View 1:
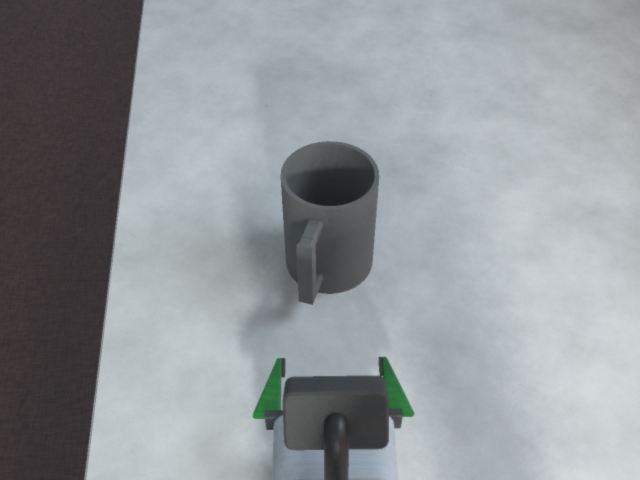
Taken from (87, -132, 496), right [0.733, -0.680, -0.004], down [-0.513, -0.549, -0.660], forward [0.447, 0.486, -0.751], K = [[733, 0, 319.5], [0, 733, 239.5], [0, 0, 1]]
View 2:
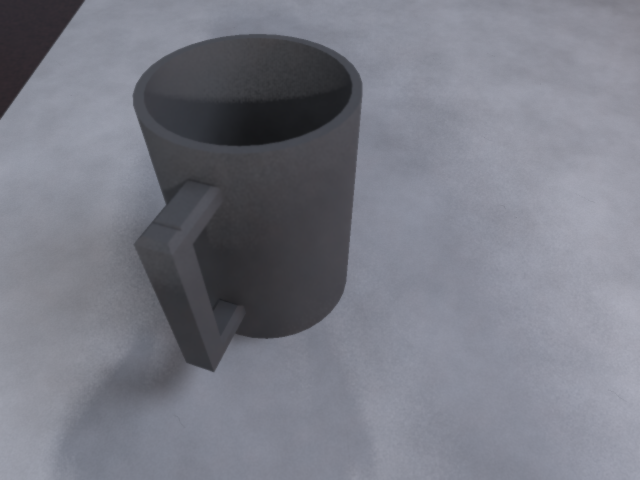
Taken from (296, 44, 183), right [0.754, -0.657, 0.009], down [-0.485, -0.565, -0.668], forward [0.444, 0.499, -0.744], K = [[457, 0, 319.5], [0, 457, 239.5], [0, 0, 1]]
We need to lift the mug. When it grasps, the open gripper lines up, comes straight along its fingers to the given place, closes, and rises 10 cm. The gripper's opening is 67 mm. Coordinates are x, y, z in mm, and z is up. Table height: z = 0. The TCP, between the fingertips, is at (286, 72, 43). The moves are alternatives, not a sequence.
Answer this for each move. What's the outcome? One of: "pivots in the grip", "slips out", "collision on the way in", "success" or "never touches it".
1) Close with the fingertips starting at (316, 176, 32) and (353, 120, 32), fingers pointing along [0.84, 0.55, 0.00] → success
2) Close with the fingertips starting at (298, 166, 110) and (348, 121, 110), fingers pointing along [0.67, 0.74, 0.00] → never touches it
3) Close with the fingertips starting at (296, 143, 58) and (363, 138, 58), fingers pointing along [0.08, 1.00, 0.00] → collision on the way in
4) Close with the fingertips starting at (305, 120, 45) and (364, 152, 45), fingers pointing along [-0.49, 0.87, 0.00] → collision on the way in
